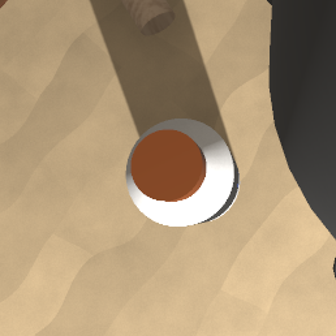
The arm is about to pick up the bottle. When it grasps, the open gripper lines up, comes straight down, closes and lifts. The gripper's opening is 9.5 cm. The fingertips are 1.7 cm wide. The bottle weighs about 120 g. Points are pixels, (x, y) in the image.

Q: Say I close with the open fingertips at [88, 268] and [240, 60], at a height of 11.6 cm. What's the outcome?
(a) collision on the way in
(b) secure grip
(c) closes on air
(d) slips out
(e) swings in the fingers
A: c
